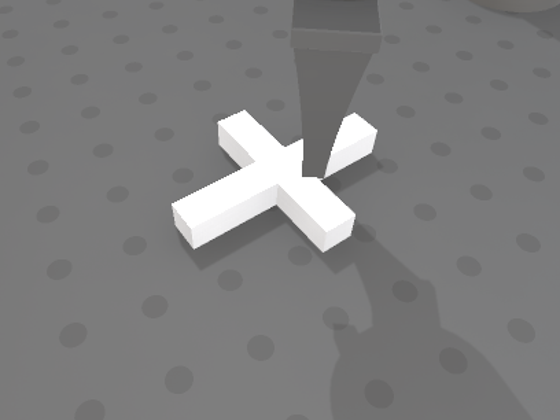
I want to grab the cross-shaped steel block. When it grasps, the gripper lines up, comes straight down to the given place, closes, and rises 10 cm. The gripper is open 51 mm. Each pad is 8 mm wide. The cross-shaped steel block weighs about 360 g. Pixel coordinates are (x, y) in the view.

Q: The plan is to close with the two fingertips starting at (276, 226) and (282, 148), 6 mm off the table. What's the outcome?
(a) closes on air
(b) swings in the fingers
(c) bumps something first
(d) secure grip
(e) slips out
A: d
